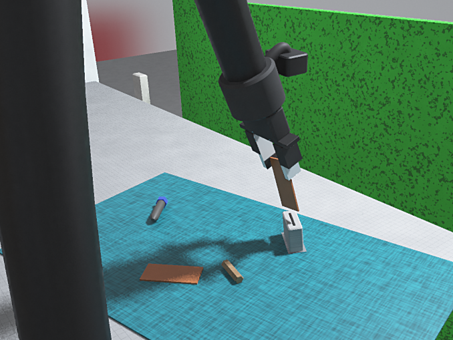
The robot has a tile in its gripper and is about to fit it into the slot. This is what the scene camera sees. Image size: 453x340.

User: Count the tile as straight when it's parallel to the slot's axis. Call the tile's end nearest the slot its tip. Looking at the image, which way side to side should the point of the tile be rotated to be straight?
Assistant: Left
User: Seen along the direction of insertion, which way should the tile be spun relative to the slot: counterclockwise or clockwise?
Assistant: It should be spun clockwise.
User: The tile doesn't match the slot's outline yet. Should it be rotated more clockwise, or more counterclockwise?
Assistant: It should be rotated more clockwise.
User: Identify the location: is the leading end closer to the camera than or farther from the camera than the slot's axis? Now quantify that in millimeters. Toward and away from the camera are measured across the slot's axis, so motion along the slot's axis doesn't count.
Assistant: Unclear from this view: probably between 2.0 mm farther and 14.0 mm farther. A closer look or another angle would help.
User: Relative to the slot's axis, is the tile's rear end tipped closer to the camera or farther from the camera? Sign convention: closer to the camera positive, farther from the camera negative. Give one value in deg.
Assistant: -2
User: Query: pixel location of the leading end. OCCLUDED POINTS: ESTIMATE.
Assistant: (290, 208)
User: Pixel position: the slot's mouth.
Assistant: (291, 219)
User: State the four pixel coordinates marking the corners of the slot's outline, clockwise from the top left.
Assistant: (288, 212), (290, 212), (295, 225), (293, 225)
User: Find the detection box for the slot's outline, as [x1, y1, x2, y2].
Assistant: [288, 212, 295, 225]
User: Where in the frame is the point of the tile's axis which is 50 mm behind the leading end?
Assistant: (282, 175)
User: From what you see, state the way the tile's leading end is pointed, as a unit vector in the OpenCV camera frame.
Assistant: [0.25, 0.88, 0.39]
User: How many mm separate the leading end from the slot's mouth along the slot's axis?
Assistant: 13.3 mm
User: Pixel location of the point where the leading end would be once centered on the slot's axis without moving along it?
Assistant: (291, 210)
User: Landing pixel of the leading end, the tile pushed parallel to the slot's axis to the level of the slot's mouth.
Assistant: (291, 217)
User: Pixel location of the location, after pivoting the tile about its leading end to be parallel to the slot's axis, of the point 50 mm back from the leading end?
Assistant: (288, 174)
